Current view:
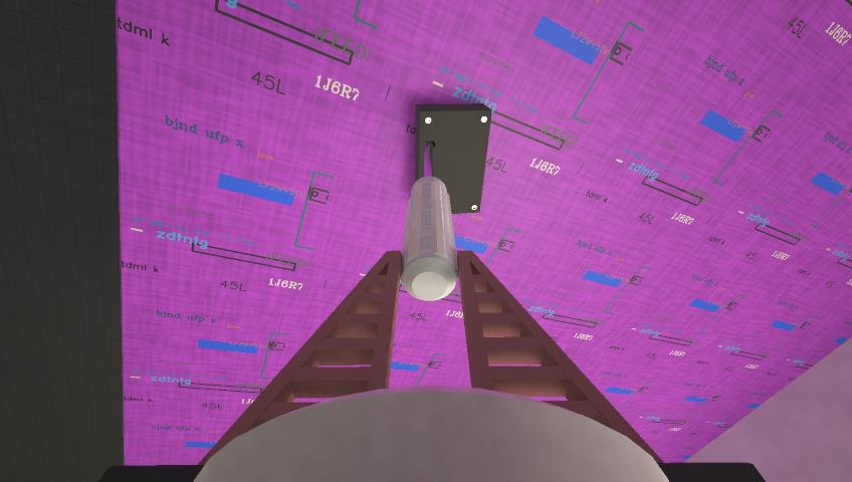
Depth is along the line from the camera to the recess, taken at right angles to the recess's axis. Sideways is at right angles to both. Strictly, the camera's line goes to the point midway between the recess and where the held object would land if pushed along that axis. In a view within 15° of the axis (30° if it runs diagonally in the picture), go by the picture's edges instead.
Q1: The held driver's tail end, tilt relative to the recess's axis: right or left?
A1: Left
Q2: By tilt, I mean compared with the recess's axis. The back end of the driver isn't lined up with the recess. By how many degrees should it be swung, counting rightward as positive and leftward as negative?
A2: +7.6°
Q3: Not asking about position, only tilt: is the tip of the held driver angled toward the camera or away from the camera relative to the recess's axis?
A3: Away
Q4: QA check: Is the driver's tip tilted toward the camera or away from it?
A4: The tip is tilted 7.4° away from the camera.
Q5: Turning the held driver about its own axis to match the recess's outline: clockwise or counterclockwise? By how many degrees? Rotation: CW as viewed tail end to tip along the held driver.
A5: Can't tell exactly from this view: probably between 29.0° clockwise and 4.0° counterclockwise. I'd look again from closer, or from another side.
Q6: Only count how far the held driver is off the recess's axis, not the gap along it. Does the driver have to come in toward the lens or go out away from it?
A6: out
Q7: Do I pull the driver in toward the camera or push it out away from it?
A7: Push it out away from the camera, 7 mm.
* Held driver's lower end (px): (428, 144)
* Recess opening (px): (431, 144)
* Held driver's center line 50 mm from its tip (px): (428, 171)
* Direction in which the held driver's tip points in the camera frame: [0.00, -0.52, 0.86]
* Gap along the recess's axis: 14 mm
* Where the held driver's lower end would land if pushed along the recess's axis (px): (425, 137)
